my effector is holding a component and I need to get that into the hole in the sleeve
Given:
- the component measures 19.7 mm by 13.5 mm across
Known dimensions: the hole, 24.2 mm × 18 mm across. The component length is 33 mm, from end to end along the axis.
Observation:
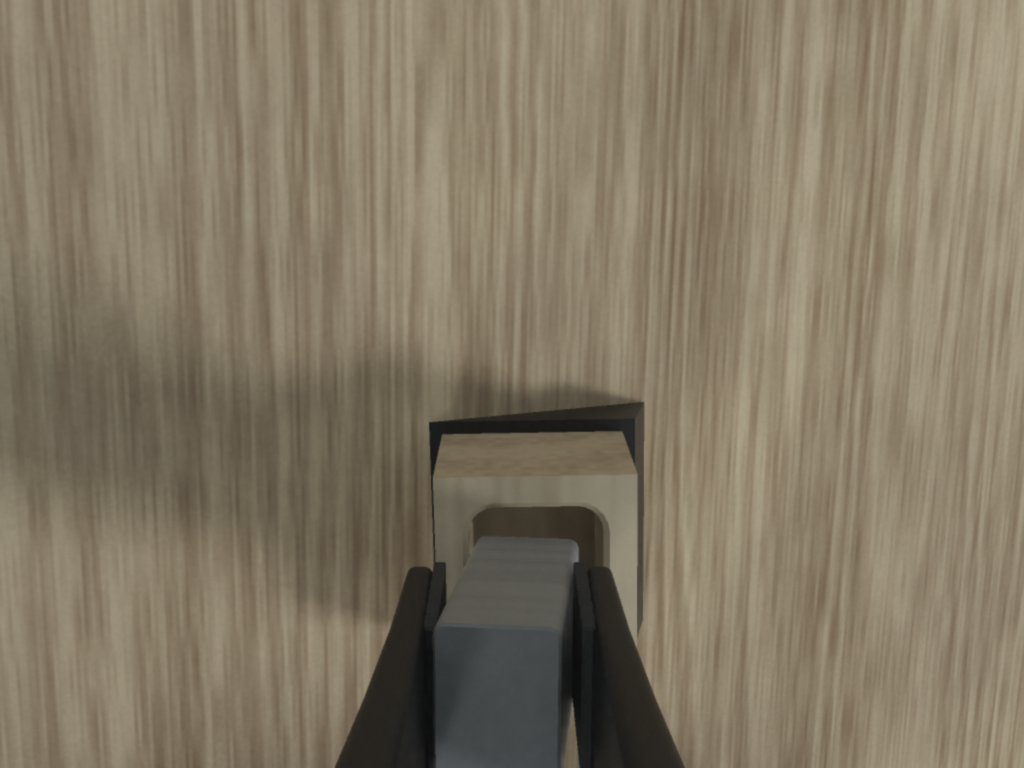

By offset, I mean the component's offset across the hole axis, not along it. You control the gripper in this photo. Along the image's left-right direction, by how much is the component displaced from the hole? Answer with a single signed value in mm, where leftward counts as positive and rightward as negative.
+1.4 mm

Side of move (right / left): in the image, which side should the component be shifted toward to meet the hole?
Right

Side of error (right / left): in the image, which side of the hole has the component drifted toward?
Left

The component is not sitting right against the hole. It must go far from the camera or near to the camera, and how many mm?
Near to the camera, by 0.8 mm.

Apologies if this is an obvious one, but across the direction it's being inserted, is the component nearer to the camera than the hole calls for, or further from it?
further

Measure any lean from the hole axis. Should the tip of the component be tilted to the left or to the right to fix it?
The tip should be tilted to the left.

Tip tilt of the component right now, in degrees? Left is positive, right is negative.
-6°

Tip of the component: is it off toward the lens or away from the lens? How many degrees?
Away from the lens, 4°
